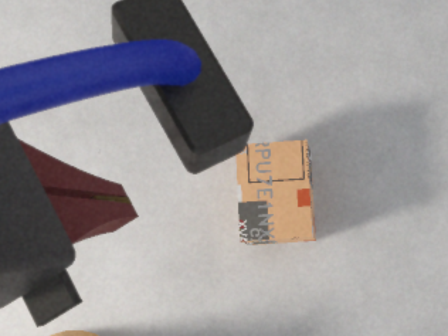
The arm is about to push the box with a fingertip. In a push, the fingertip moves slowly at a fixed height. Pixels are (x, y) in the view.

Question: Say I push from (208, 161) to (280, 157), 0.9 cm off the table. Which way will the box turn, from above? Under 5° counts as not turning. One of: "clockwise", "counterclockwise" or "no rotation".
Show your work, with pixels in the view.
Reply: In the view, it goes mostly right.
The center of mass is at (277, 194).
The push's line passes above the center of mass.
Pushing right, above the center of mass, turns it clockwise.
Answer: clockwise
